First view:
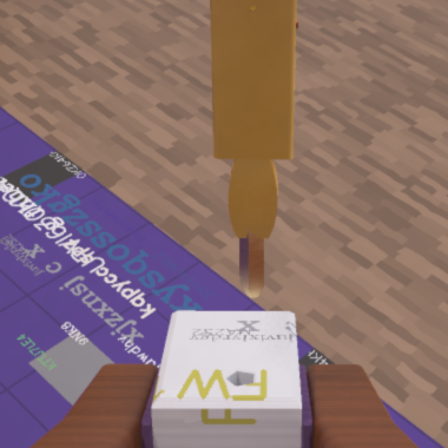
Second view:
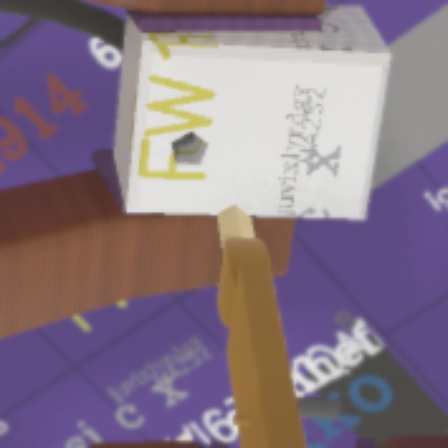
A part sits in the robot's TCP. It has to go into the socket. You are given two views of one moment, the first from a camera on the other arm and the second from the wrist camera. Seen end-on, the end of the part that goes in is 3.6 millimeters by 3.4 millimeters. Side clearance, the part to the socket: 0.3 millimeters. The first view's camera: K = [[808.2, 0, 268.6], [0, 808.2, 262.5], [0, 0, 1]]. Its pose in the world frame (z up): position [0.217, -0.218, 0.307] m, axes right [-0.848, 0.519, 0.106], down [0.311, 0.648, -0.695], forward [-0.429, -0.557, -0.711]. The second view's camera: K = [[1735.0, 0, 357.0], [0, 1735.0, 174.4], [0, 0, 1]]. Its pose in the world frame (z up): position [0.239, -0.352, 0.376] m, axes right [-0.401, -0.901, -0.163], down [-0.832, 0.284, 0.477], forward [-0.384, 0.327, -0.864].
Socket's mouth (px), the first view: (241,377)
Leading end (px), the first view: (253,295)
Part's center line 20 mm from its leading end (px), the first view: (253,161)
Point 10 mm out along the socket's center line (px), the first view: (240,315)
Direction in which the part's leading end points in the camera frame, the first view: [-0.01, 0.88, 0.48]
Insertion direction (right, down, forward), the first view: [-0.01, 0.91, 0.41]
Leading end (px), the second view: (231,212)
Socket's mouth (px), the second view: (189,149)
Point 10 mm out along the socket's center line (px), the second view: (202,190)
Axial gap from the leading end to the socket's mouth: 11.6 mm
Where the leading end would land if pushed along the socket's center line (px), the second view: (215,164)
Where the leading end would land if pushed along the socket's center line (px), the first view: (253,366)
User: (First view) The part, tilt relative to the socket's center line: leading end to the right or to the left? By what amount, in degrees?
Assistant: 0 degrees
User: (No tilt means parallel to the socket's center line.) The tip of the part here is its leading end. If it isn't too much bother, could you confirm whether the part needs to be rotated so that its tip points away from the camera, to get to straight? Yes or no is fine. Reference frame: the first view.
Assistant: No
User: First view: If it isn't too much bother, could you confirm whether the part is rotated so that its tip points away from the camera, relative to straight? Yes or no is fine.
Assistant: Yes
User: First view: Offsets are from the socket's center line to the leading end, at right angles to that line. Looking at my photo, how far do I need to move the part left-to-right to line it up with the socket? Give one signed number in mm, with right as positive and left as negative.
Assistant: -1.7 mm
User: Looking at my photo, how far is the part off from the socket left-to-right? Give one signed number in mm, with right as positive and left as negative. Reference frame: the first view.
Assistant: +1.7 mm
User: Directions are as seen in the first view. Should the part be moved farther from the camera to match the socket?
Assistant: No
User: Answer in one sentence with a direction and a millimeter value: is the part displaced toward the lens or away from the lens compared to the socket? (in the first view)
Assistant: It is displaced 3.0 mm away from the lens.
